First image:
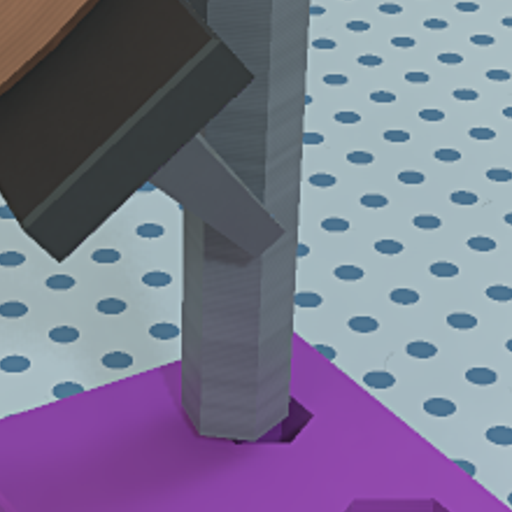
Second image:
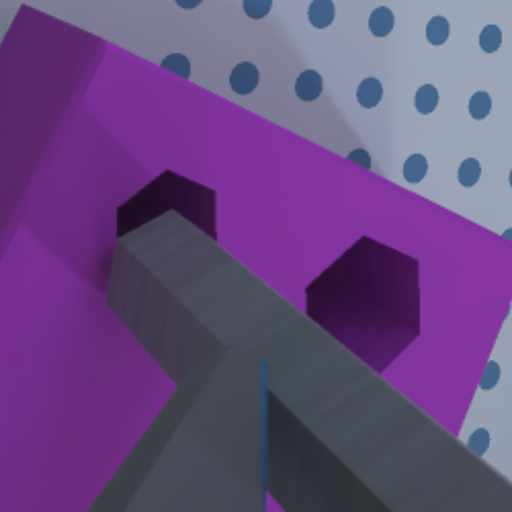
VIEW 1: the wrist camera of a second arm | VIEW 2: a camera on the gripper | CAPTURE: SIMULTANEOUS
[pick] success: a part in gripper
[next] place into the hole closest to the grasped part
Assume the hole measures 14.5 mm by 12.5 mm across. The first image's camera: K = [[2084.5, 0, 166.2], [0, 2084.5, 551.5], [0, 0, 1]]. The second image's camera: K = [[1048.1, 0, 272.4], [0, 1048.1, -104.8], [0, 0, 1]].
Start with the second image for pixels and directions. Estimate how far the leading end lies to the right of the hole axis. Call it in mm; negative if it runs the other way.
-2
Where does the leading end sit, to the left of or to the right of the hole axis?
left
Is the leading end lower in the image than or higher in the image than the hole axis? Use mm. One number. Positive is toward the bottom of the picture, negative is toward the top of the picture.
4
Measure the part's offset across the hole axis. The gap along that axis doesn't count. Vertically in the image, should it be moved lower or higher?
Higher
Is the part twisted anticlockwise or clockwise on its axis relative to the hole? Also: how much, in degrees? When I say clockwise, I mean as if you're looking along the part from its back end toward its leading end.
11.7° clockwise
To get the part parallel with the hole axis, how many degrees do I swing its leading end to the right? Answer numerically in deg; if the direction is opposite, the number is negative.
1.2
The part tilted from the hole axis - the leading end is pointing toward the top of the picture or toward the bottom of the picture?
up
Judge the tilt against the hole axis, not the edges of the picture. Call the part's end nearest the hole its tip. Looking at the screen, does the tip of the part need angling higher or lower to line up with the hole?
Lower
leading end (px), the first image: x=234, y=409
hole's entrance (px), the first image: x=259, y=416
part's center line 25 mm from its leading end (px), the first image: x=239, y=248
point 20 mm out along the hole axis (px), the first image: x=265, y=286
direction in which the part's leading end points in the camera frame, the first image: [0.00, 0.75, 0.66]
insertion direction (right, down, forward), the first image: [-0.01, 0.78, 0.62]
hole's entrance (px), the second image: x=168, y=230
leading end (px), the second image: x=160, y=270
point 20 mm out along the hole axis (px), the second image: x=244, y=290
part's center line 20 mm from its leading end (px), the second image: x=242, y=348
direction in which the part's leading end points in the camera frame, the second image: [-0.49, -0.07, 0.87]
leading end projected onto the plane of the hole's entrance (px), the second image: x=152, y=262
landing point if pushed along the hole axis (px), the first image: x=234, y=425
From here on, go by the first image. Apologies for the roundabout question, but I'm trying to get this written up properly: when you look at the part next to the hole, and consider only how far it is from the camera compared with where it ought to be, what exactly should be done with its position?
Move it farther from the camera
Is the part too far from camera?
No
